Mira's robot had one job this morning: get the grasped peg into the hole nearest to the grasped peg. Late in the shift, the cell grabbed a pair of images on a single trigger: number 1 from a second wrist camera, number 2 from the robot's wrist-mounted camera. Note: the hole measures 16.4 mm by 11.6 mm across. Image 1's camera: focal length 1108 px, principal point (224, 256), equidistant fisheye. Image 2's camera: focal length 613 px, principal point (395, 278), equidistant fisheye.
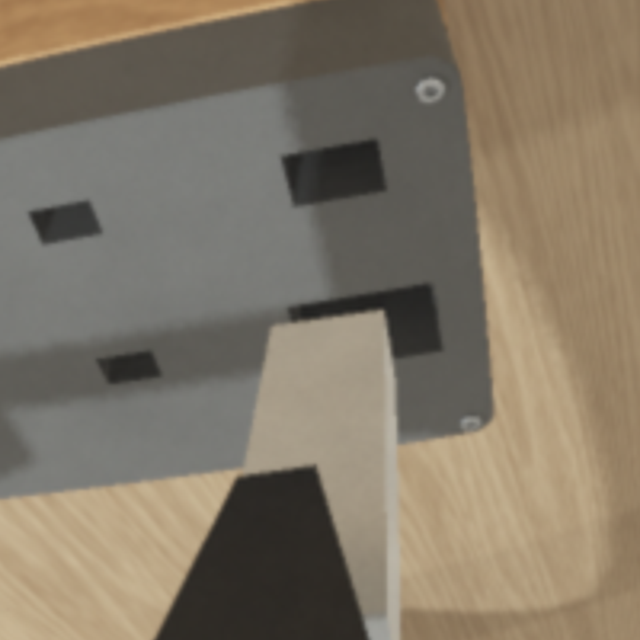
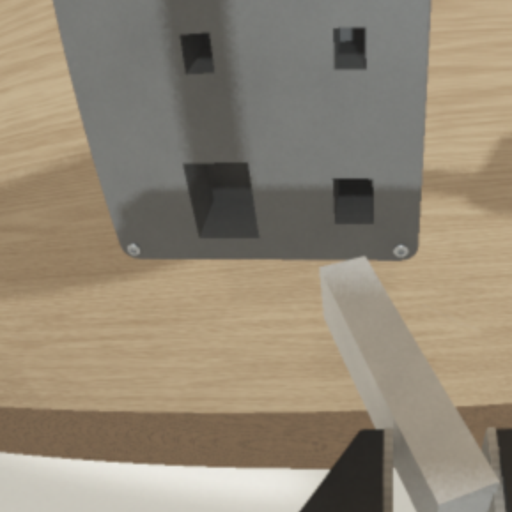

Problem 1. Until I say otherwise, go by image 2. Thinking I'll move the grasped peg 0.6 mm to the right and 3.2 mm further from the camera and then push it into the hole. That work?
No. Tilt the grasped peg's tail end 21.6 degrees to the left and 4.7 degrees further from the camera, pivoting on its leading end. Then make that move, and slide it straight in.

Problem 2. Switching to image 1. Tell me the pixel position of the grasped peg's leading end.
(333, 353)

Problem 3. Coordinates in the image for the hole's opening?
(334, 173)

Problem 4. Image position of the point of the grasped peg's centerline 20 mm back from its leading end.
(328, 424)

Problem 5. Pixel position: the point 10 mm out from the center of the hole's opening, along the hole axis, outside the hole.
(339, 212)

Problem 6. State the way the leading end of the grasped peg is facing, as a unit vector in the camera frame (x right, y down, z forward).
[0.12, -0.37, 0.92]

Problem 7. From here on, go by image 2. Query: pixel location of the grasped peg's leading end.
(343, 287)

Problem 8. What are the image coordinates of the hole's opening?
(353, 202)

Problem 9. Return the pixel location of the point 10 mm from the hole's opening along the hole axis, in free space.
(351, 222)

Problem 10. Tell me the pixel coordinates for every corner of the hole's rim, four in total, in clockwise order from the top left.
(332, 178), (373, 178), (373, 224), (334, 224)

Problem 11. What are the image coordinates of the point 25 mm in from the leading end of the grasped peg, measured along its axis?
(381, 360)

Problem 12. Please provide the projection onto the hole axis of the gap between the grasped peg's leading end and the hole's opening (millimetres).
39.6 mm

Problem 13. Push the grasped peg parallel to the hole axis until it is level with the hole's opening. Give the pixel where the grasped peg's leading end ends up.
(352, 192)

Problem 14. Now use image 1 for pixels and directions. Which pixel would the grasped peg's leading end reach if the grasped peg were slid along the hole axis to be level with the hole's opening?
(316, 178)
